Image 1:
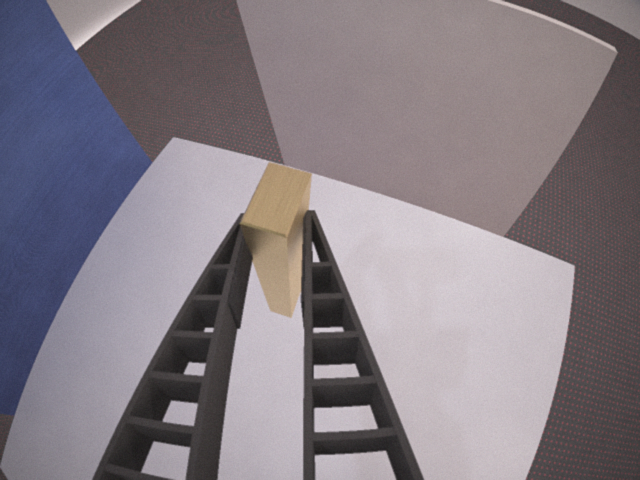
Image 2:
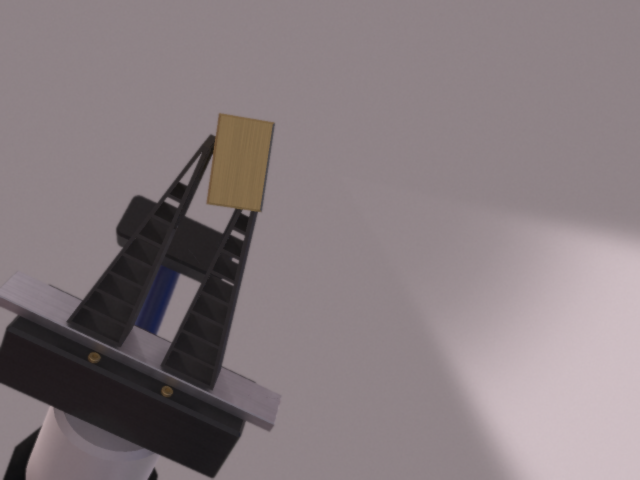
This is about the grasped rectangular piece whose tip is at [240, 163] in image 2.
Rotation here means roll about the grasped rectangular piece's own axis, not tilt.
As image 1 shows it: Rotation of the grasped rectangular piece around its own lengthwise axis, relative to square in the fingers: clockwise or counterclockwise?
clockwise
